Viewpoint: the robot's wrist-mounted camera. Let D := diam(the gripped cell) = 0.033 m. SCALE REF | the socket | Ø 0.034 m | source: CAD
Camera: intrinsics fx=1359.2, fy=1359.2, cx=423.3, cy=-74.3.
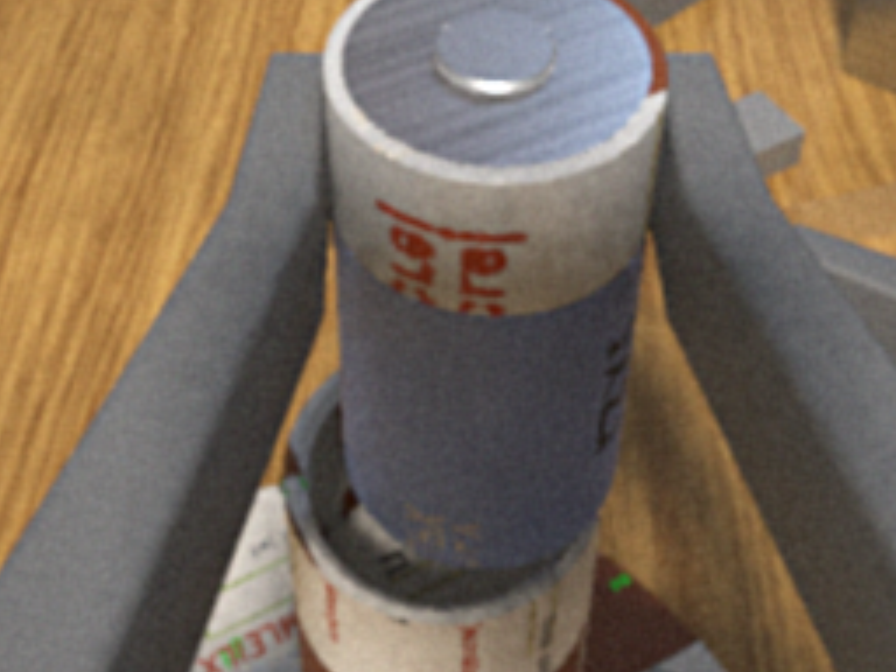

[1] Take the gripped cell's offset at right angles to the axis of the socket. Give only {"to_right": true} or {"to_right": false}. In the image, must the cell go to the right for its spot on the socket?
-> {"to_right": false}
